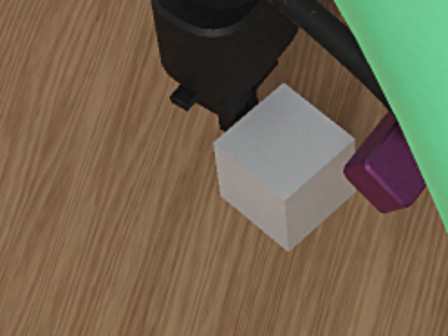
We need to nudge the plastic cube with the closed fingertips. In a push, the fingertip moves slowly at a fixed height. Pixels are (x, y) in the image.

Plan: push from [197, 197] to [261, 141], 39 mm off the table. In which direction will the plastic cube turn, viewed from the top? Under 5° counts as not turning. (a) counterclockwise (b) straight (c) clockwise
c
